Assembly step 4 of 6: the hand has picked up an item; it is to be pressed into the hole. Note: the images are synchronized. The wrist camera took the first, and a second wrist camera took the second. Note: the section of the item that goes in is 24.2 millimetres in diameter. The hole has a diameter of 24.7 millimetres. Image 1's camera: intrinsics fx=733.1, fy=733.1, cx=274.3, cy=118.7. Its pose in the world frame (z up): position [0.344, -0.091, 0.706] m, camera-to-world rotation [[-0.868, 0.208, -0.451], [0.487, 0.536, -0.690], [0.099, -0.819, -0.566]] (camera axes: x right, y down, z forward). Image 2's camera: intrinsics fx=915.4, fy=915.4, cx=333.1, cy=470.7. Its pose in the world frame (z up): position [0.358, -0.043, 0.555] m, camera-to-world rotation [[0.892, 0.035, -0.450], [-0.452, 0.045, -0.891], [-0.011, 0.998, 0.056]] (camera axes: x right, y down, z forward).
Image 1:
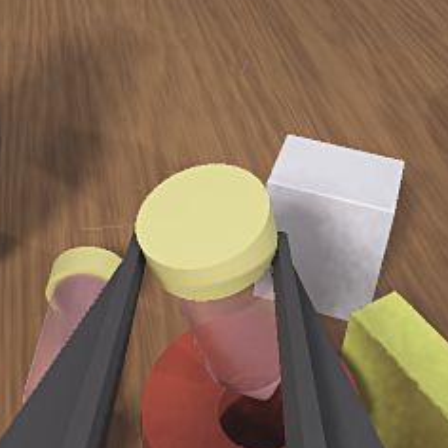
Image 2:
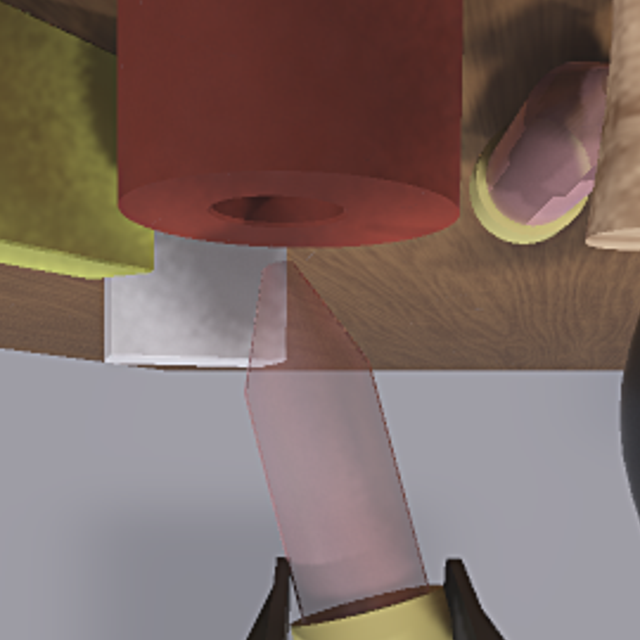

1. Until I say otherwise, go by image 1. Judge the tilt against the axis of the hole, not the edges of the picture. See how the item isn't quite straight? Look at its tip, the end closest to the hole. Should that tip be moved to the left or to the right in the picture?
Left
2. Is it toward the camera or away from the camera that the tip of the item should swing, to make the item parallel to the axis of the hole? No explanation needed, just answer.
Toward
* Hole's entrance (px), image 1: [260, 410]
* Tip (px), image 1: [263, 389]
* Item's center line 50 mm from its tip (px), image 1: [227, 284]
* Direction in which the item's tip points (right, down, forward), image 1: [0.16, 0.74, 0.66]
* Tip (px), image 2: [278, 266]
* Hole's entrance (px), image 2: [278, 213]
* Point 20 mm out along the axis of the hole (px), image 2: [277, 320]
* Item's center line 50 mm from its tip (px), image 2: [345, 525]
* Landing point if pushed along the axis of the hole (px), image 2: [278, 212]
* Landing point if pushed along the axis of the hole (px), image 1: [260, 410]
